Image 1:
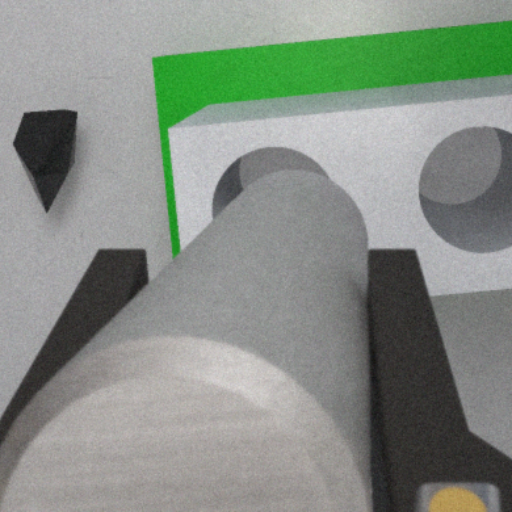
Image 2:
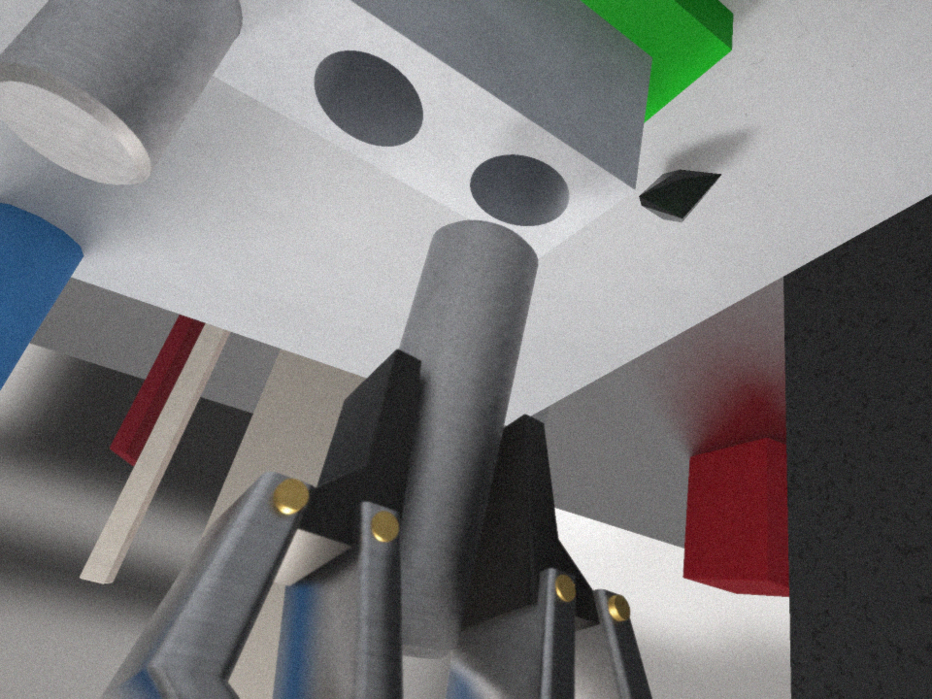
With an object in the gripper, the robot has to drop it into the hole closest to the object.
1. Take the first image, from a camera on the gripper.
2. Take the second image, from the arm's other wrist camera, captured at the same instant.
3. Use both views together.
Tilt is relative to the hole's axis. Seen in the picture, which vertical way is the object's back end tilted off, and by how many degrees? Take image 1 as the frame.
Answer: Up, 3°
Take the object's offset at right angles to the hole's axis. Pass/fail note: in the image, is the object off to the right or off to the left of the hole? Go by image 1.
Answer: Off to the right
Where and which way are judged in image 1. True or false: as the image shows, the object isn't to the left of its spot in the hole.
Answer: True
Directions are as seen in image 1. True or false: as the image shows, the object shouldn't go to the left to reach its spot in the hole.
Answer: False
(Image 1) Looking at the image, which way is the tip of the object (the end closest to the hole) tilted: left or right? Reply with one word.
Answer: right
